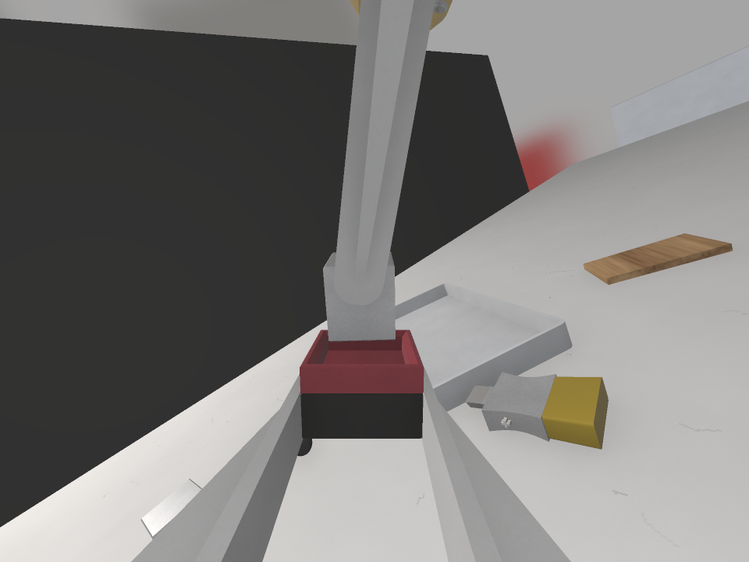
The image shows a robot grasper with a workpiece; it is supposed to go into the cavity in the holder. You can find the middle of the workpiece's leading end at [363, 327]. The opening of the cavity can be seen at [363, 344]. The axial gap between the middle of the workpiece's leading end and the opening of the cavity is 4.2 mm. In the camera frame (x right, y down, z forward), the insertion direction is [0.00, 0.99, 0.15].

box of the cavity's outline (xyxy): [314, 332, 410, 361]
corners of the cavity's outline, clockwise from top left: [328, 332], [402, 332], [410, 361], [314, 361]
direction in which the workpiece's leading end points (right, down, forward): [0.03, 0.95, 0.30]
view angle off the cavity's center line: 70°
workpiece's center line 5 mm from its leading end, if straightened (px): [363, 314]
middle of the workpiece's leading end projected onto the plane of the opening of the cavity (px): [363, 337]
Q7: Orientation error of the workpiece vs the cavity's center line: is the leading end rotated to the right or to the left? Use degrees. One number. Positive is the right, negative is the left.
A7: 2
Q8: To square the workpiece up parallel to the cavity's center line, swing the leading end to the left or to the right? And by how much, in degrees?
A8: 2° left
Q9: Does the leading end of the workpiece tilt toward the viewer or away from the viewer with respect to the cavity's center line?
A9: away
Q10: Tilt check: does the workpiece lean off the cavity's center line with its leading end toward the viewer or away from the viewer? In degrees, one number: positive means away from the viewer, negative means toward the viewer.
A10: 9
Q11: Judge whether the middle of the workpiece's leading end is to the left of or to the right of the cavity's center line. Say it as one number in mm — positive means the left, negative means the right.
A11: 0
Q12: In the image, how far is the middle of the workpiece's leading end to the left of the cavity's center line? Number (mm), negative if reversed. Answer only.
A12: 0
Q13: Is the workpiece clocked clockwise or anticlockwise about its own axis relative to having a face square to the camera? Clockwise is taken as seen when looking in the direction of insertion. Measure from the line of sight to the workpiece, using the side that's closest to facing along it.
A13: clockwise
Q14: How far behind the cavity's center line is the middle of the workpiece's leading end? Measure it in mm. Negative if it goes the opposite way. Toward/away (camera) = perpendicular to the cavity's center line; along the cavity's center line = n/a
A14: 8
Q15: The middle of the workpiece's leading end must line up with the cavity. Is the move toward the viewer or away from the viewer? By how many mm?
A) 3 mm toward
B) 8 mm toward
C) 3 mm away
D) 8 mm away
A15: B
